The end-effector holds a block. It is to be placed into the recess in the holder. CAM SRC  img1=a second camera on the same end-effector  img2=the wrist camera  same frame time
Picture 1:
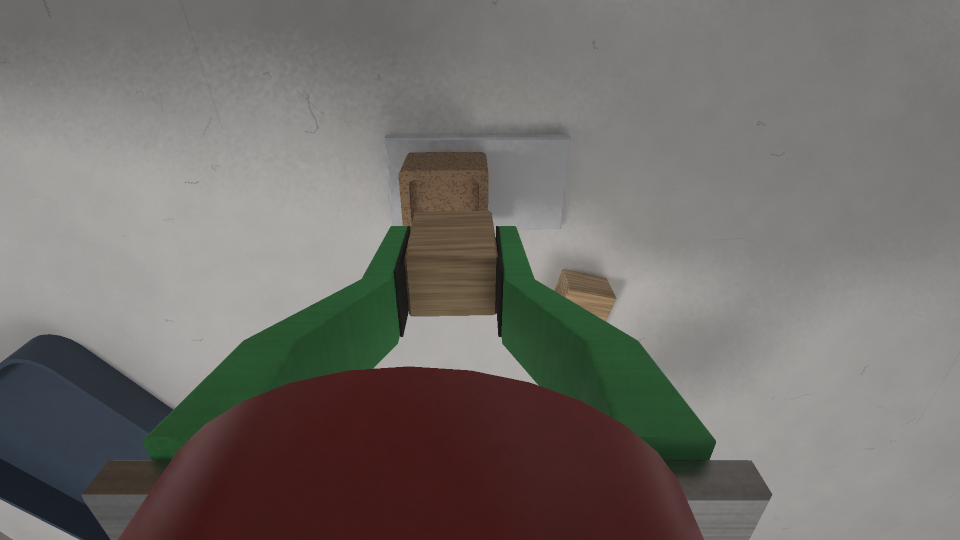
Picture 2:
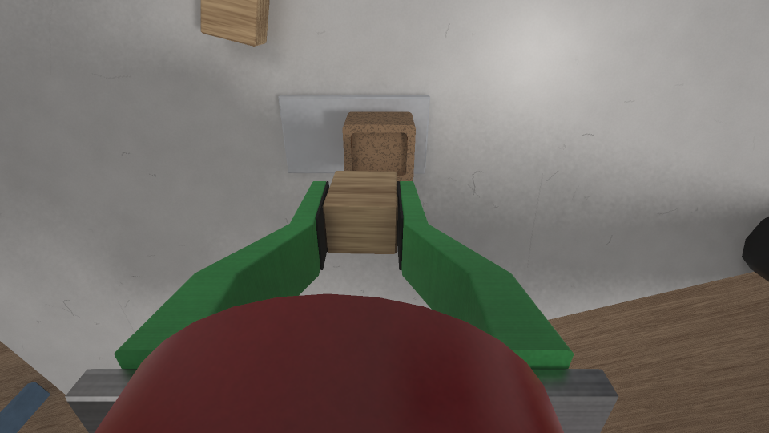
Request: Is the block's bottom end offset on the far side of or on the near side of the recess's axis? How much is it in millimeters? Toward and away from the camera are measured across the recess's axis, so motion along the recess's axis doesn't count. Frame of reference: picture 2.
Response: far side, 3.7 mm
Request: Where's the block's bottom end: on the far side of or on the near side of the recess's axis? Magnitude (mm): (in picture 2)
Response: far side, 3.7 mm
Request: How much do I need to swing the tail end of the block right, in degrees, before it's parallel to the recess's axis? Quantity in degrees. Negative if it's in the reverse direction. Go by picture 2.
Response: 1
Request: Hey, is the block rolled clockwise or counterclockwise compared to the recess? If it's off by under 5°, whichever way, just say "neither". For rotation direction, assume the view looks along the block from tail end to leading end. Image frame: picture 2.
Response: neither
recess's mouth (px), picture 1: (444, 206)
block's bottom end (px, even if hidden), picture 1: (453, 237)
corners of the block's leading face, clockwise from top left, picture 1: (416, 212), (489, 211), (488, 261), (419, 262)
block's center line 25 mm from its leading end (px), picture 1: (452, 280)
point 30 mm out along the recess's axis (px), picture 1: (440, 241)
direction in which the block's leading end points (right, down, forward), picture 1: [-0.03, -0.51, 0.86]
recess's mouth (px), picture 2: (379, 154)
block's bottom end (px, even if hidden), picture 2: (366, 192)
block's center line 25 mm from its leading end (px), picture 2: (361, 224)
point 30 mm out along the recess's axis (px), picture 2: (378, 180)
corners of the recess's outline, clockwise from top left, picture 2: (350, 132), (407, 132), (406, 175), (352, 175)
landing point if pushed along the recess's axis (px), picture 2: (369, 161)
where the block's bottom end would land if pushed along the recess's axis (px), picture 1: (456, 198)
